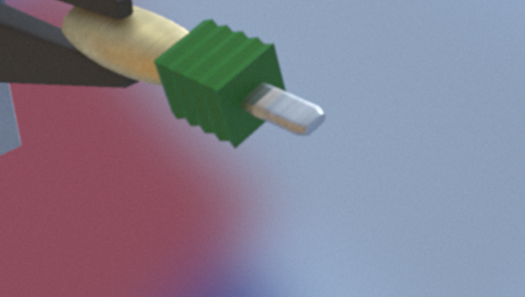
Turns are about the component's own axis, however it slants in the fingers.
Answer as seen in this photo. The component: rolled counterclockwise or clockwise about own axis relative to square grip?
Counterclockwise
